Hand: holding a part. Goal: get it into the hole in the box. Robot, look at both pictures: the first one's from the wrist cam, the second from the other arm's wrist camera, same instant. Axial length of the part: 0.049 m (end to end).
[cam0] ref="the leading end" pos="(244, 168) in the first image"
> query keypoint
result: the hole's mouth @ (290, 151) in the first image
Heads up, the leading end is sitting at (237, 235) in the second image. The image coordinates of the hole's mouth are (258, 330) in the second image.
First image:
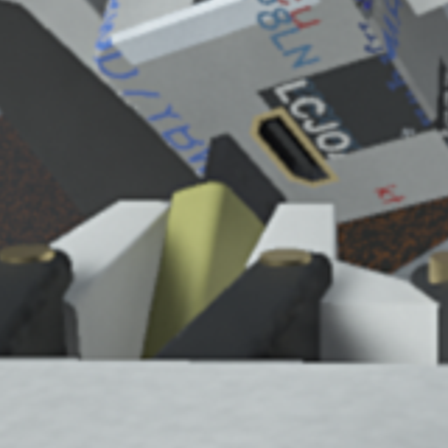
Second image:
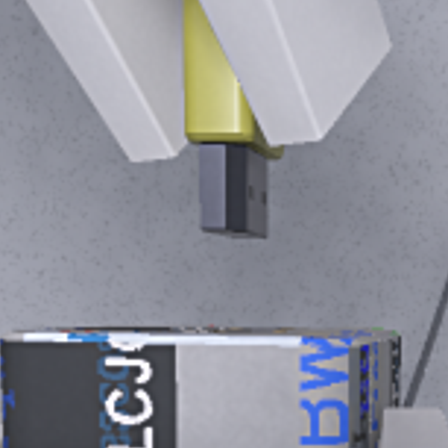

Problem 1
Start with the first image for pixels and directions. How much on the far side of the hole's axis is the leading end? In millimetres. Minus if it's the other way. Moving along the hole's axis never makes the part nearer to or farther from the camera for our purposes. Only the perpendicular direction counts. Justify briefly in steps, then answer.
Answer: The first image: leading end at (244, 168), hole at (290, 151)
The second image: leading end at (237, 235), hole at (258, 330)
Let g be the gap along the axis, d the offset away from the first image's camera, and s the offset to the right in the first image
s ≈ -5.7 mm
In the first image it looks 3.1 mm out along the axis: 0.77 g + 0.64 d + 0.02 s = 3.1
In the second image it looks 10.3 mm out along the axis: 1.0 g + 0.02 d + 0.02 s = 10.3
Solving: g = 10.6 mm, d = -7.7 mm
So: -7.7

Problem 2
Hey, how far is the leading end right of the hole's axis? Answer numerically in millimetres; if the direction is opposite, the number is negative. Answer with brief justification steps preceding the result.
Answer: Leading end at (244, 168), hole at (290, 151)
Gap along the axis ≈ 10.5 mm
Pushed straight in, it lands at (254, 107)
Its miss has a component of 42.5 px left
Scale that way ≈ 7.4 px/mm
Offset = 42.5 / 7.4 = 5.7 mm
So: -5.7

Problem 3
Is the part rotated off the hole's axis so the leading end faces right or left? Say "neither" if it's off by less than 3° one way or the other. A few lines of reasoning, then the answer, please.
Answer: Leading end at (244, 168)
10 mm back along its center line: (233, 231)
If it were straight, that would be at (233, 231)
The difference has a component of 0.0 px left
At about 8.26 px/mm, that's 0.0 / 8.26 = 0.0 mm
Its rear end leans asin(0.0 / 10) = 0° that way
So: neither

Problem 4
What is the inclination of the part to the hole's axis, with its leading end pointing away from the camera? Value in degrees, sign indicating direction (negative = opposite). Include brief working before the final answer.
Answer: If it were straight, the part would be seen about 52° from end-on
It's seen about 52° from end-on
Its rear end leans 52 - 52 = 0°
So: 0

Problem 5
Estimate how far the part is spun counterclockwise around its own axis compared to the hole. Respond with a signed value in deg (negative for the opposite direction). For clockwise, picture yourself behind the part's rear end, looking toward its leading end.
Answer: 0

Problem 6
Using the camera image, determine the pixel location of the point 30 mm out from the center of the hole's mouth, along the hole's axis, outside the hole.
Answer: (264, 335)

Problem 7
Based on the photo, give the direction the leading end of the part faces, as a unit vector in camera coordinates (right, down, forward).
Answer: [0.04, -0.83, 0.55]

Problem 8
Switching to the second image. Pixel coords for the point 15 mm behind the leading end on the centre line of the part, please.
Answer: (236, 93)

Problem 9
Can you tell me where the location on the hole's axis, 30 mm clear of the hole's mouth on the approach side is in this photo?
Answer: (256, 67)

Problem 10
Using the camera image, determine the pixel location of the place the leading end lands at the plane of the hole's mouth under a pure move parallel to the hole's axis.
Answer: (238, 332)

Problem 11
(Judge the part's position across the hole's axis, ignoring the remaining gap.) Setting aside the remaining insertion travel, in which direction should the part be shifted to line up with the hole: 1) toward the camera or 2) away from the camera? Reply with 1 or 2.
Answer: 2

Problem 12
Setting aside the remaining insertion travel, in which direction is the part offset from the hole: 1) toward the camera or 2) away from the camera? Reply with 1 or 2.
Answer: 1
